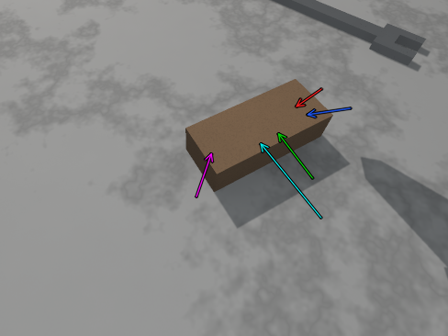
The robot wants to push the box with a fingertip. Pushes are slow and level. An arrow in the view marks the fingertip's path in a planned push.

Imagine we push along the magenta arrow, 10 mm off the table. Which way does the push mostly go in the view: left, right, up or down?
up

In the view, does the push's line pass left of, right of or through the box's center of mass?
Left of it

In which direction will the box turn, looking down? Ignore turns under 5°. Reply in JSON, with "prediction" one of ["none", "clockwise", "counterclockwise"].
{"prediction": "clockwise"}
